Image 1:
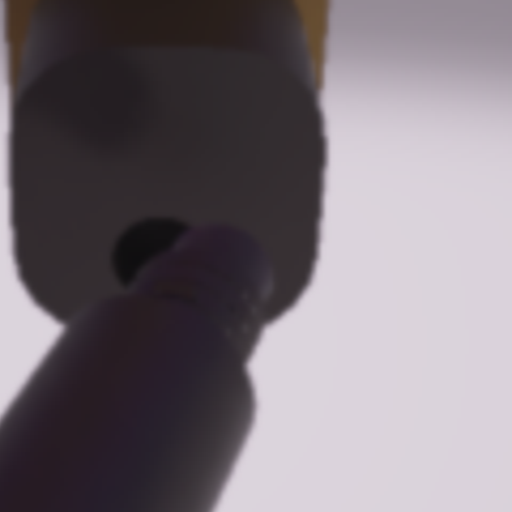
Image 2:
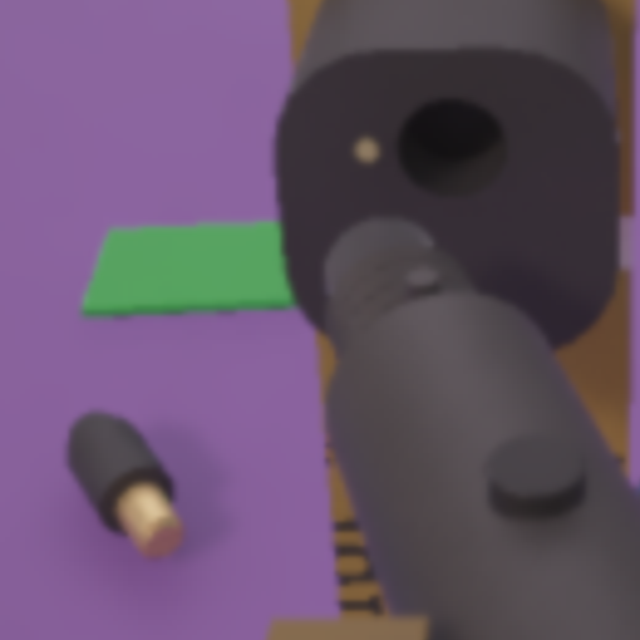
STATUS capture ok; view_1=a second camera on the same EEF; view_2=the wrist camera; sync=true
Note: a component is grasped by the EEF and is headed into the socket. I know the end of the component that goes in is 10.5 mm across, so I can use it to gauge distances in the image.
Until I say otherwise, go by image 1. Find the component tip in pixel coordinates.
(222, 267)
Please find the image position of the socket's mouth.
(160, 259)
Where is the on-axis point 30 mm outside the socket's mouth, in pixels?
(160, 424)
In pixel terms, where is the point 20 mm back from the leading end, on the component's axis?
(159, 376)
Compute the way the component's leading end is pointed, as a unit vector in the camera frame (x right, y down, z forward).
[0.33, -0.52, 0.79]
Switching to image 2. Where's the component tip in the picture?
(379, 266)
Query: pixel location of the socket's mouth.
(452, 148)
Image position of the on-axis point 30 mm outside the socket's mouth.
(430, 312)
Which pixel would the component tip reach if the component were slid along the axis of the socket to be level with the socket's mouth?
(391, 205)
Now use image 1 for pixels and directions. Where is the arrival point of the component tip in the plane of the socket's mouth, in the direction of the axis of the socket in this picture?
(218, 210)
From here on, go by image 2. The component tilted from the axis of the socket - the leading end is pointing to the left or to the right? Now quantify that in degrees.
18° left
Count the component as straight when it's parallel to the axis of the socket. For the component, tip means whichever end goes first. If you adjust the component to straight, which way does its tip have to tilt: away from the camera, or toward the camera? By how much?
Toward the camera, 4 degrees
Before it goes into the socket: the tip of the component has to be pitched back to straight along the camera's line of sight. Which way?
Toward the lens
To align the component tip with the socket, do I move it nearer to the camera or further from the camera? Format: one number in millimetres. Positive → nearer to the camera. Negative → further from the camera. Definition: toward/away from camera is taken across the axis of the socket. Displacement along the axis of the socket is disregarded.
7.2
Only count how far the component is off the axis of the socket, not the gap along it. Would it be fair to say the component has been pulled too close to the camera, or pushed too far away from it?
pushed
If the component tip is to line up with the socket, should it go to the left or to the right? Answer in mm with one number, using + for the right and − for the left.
4.9
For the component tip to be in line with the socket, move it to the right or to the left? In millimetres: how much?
4.9 mm right
